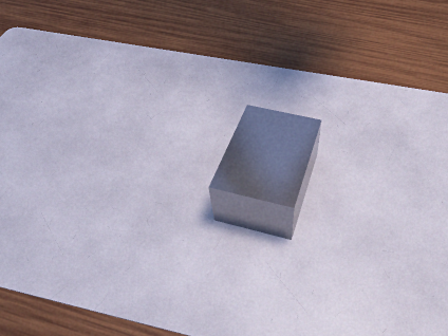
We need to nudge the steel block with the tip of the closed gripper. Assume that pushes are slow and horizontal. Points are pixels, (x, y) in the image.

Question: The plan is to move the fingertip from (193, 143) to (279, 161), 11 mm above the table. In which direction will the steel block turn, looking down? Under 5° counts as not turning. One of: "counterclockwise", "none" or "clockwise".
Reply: clockwise
